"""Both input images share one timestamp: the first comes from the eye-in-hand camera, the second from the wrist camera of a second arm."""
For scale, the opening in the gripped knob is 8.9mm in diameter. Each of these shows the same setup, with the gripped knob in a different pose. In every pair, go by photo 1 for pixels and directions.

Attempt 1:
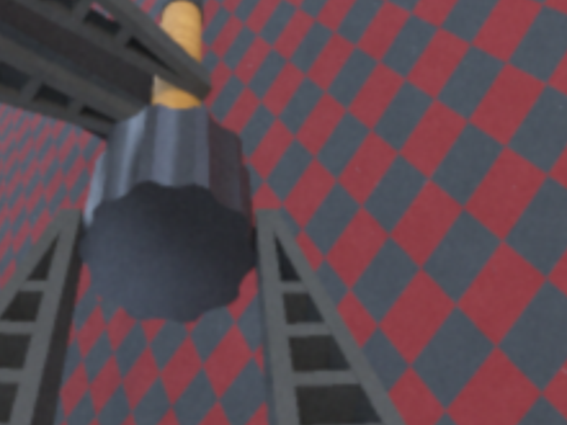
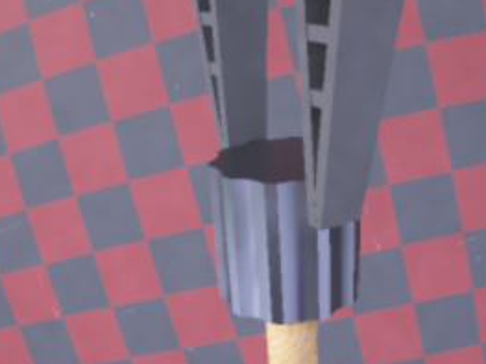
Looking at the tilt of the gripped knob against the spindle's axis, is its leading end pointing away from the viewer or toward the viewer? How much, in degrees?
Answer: 0.0 degrees

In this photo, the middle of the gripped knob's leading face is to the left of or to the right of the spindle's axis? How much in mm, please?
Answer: 0.0 mm
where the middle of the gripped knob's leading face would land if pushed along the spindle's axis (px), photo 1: [173, 154]

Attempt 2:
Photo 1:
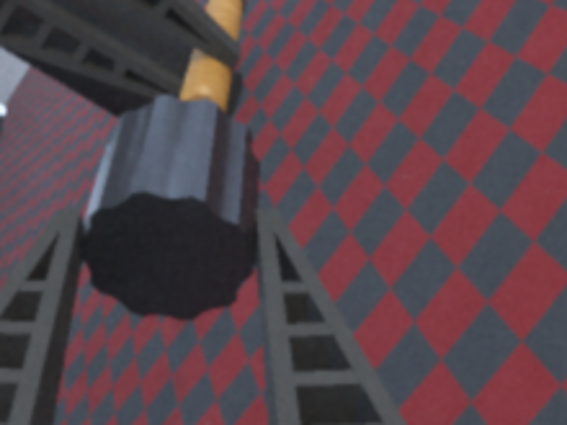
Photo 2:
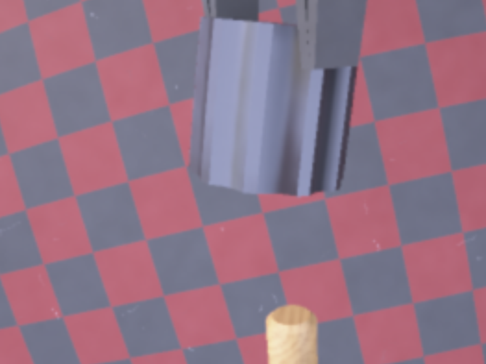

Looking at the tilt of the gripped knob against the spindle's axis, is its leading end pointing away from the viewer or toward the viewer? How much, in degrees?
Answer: toward, 8.9 degrees

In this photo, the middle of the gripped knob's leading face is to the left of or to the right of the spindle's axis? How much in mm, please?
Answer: left, 1.0 mm
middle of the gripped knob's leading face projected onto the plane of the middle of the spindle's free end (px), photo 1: [199, 92]

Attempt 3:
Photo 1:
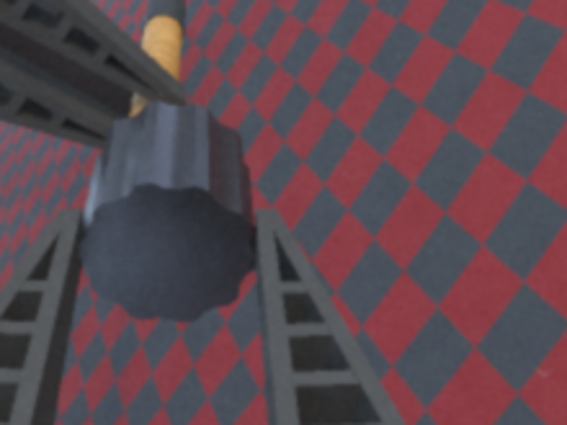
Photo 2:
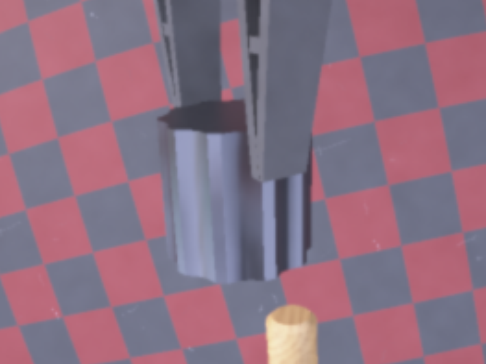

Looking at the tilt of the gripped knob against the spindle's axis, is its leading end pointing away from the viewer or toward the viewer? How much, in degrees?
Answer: toward, 1.7 degrees

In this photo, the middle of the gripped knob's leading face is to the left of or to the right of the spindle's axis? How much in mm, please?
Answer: right, 3.9 mm
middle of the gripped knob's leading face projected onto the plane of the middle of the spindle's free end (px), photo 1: [174, 131]

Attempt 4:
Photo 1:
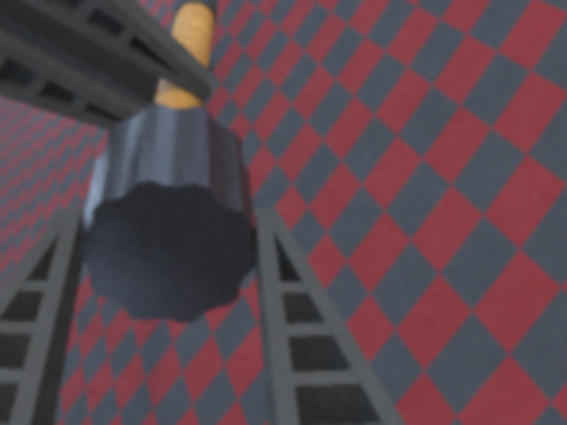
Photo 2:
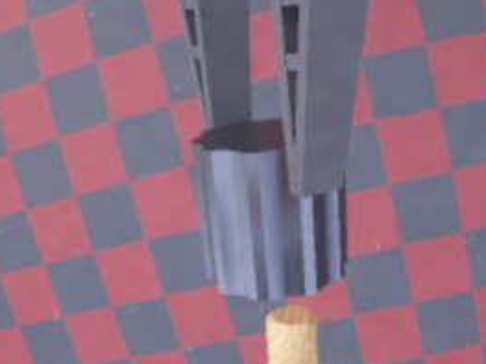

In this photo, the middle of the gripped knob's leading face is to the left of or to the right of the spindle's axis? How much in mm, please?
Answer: right, 0.9 mm
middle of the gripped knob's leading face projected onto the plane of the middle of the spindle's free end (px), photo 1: [177, 143]
